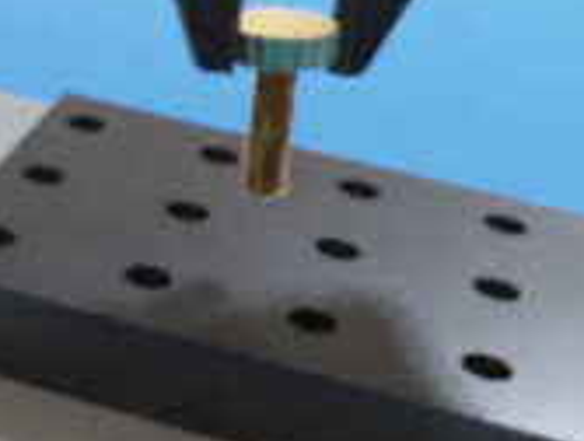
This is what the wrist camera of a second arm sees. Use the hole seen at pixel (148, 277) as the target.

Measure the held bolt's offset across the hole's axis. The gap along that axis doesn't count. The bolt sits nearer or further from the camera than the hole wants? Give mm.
Further, 13.1 mm.

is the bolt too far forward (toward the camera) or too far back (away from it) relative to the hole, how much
too far back, 13.1 mm

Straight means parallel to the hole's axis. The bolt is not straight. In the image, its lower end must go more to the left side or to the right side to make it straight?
left

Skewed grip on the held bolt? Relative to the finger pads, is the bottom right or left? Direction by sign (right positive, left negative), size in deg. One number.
5
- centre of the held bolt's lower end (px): (262, 192)
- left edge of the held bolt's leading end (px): (241, 190)
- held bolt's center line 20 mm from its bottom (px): (275, 82)
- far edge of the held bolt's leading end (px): (263, 184)
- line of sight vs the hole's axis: 62 deg
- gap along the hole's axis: 14.3 mm
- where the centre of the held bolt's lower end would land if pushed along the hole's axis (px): (245, 262)
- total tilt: 7 deg
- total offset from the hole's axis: 21.2 mm
